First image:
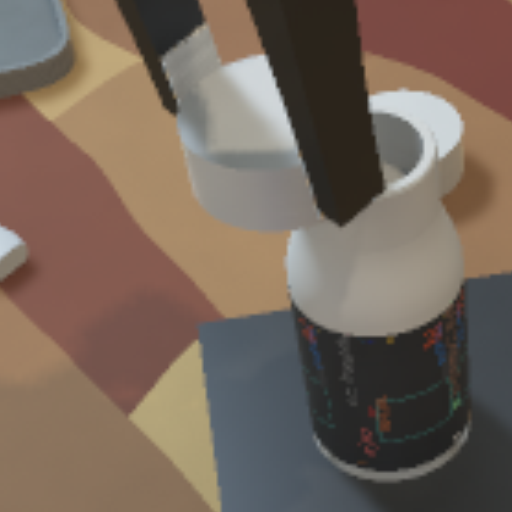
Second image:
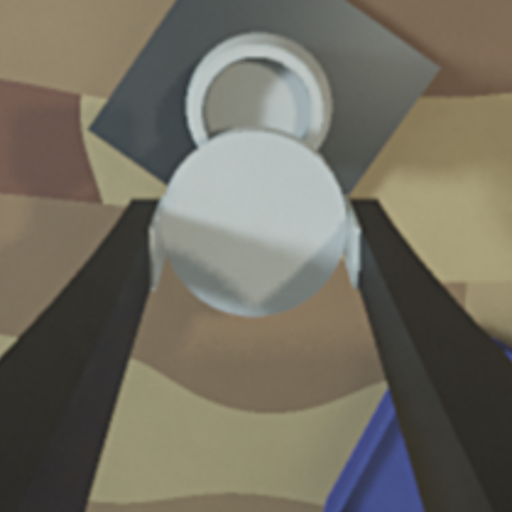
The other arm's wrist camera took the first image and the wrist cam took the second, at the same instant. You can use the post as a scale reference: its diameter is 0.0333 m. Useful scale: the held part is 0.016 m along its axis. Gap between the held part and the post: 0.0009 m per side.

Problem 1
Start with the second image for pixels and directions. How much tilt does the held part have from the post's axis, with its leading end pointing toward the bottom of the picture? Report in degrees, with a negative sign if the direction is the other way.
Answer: 0
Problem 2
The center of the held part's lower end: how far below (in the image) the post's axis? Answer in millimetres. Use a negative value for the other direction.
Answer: 22.2
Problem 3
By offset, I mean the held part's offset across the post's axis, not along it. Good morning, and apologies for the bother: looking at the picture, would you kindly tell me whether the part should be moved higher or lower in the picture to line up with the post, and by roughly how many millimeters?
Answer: Higher, by 22.2 mm
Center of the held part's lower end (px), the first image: (284, 171)
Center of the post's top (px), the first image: (362, 149)
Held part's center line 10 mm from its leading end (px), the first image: (277, 133)
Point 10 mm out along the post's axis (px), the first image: (358, 113)
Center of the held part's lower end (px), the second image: (257, 209)
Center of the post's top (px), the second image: (256, 112)
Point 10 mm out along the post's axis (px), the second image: (255, 114)
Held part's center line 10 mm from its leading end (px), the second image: (254, 218)
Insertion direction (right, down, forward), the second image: [0.02, -0.05, 1.00]
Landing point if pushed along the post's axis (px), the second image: (257, 203)
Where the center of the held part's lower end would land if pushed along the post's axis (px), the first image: (289, 200)
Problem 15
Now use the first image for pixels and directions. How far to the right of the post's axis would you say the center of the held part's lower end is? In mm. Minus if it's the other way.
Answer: -17.3
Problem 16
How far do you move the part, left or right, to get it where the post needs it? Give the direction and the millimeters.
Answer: 17.3 mm right
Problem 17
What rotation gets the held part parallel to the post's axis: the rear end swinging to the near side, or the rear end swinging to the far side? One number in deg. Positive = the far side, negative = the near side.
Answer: -1
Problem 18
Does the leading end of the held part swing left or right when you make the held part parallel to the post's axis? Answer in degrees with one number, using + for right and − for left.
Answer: -1
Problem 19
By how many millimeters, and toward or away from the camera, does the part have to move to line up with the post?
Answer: 14.0 mm away from the camera.
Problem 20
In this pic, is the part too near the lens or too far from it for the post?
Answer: Too near
